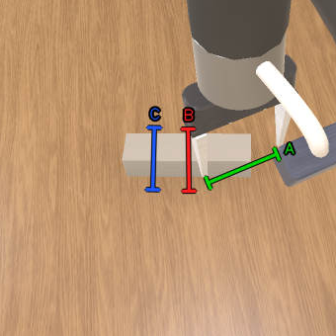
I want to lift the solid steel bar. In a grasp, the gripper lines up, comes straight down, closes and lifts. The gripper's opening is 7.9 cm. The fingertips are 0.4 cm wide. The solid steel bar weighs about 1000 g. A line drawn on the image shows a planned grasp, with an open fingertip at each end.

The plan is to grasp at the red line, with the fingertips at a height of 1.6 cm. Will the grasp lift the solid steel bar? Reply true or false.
true
